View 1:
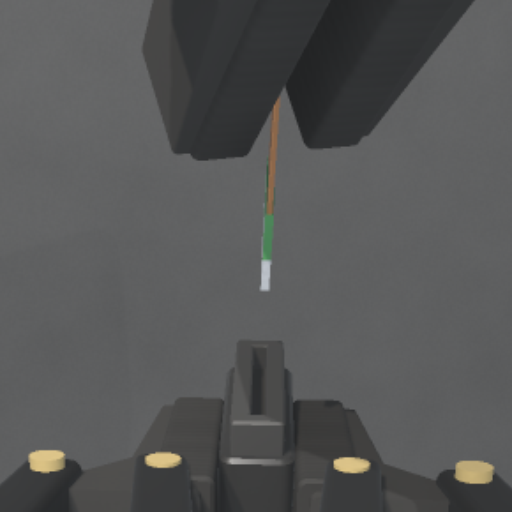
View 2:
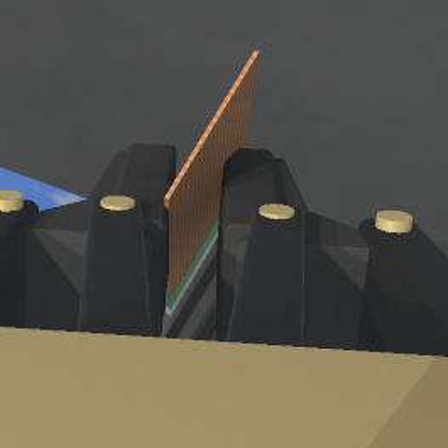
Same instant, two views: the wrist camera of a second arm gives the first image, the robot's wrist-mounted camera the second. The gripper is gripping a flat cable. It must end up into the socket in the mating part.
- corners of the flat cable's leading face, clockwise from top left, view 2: (233, 199), (238, 202), (171, 315), (166, 312)
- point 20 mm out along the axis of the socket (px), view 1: (263, 242)
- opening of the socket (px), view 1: (259, 377)
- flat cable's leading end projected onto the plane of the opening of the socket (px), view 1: (261, 377)
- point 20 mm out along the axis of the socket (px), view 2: (201, 251)
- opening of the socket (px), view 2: (197, 293)
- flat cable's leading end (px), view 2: (202, 256)

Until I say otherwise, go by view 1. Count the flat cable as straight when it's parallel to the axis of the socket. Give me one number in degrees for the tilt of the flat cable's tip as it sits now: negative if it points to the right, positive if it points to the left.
+2°
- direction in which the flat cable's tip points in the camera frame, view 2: [0.08, 0.33, 0.94]
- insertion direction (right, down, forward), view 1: [0.02, 0.88, 0.48]
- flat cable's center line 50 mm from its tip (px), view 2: (211, 136)
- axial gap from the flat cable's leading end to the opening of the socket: 18.2 mm
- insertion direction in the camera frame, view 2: [0.07, 0.40, 0.91]

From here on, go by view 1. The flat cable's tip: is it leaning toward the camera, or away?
away

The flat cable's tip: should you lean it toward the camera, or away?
toward
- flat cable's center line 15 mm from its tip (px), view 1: (272, 145)
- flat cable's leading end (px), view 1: (265, 255)

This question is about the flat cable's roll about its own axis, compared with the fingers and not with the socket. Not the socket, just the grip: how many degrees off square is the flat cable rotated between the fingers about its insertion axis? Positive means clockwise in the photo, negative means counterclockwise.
26°
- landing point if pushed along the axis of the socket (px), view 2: (199, 293)

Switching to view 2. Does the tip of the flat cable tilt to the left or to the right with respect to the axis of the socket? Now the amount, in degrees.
0°
